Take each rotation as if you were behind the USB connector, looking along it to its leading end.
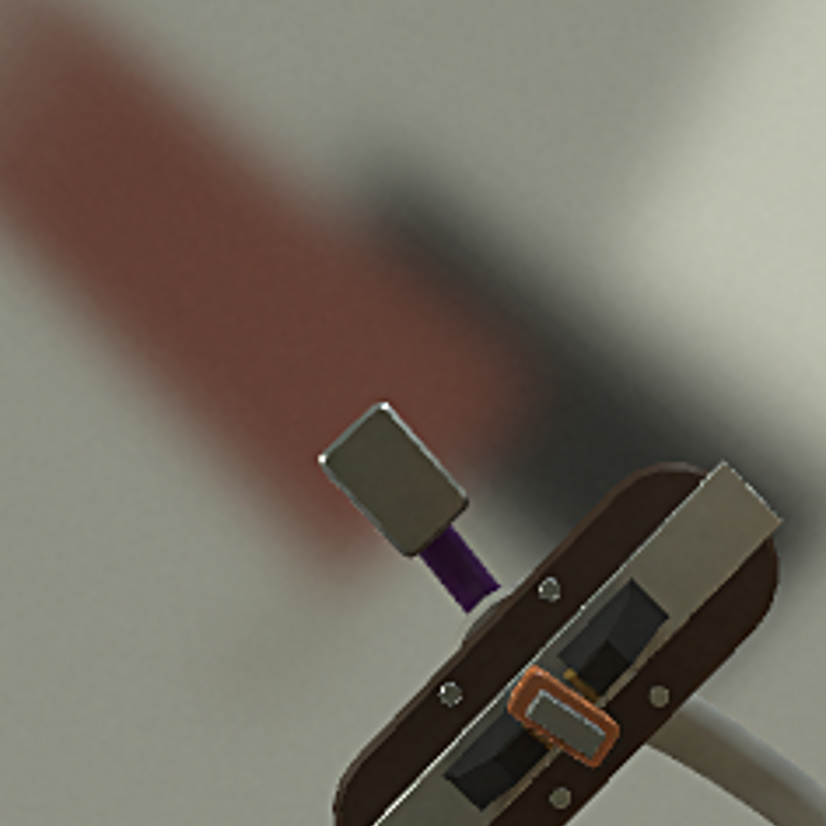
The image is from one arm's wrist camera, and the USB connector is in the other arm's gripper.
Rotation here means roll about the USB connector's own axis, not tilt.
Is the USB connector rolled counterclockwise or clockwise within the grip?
clockwise
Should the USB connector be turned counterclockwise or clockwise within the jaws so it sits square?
counterclockwise
